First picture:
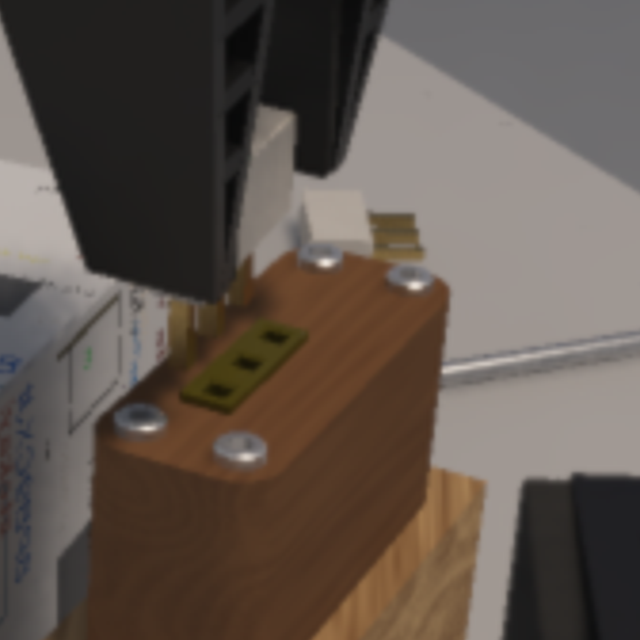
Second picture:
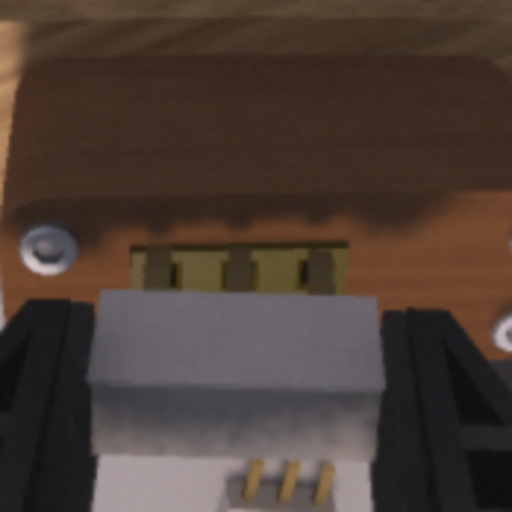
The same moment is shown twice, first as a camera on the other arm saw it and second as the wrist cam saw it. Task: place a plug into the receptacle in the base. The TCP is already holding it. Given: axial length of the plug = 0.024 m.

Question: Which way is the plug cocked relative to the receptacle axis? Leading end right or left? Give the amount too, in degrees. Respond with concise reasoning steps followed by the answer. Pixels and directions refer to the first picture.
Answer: Leading end at (211, 331)
10 mm back along its center line: (212, 258)
If it were straight, that would be at (216, 254)
The difference has a component of 3.0 px left
At about 8.57 px/mm, that's 3.0 / 8.57 = 0.4 mm
Its tail end leans asin(0.4 / 10) = 2° that way, so its leading end points right
Final answer: right, 2 degrees
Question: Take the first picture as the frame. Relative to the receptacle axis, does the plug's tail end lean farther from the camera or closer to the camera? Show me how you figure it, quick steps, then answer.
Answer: If it were straight, the plug would be seen about 63° from end-on
It's seen about 58° from end-on
Its tail end leans 63 - 58 = 5° closer to the camera, so its leading end points farther from the camera
Final answer: closer
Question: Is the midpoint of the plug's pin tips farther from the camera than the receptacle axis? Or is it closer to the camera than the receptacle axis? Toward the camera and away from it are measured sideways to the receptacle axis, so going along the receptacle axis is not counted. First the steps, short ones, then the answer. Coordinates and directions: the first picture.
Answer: The first picture: leading end at (211, 331), receptacle at (246, 360)
The second picture: leading end at (239, 256), receptacle at (239, 275)
Let g be the gap along the axis, d the offset away from the first picture's camera, and s the offset to the right in the first picture
s ≈ -4.4 mm
In the first picture it looks 3.2 mm out along the axis: 0.89 g + 0.46 d = 3.2
In the second picture it looks 0.3 mm across the axis (right is positive): 0.96 d + 0.26 s = 0.3
Solving: g = 2.8 mm, d = 1.5 mm
Final answer: farther
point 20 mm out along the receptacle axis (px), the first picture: (257, 205)
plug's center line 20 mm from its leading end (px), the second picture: (235, 392)
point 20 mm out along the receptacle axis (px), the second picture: (257, 407)
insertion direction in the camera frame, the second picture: [-0.08, -0.67, 0.74]
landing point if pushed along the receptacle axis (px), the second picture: (237, 240)
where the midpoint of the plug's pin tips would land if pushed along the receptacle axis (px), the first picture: (209, 352)
